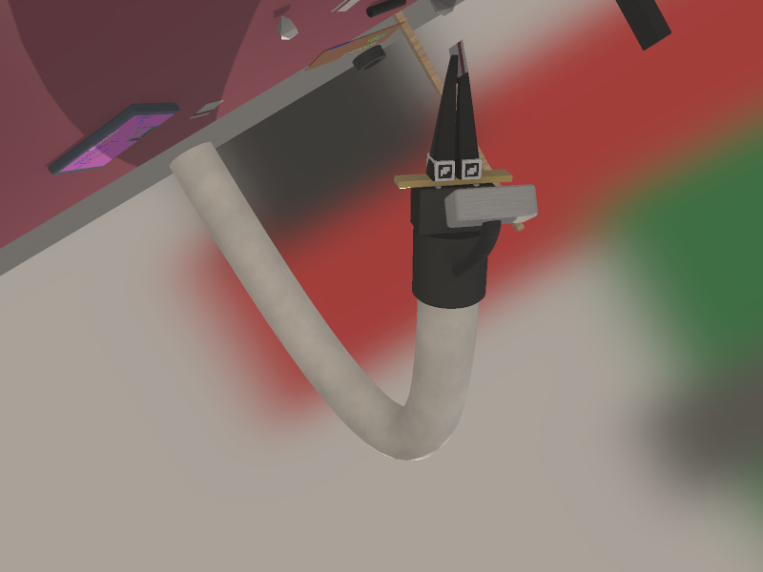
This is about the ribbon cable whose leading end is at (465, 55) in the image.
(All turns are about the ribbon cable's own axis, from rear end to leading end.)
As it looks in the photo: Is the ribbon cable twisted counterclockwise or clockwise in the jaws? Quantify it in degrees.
6 degrees counterclockwise
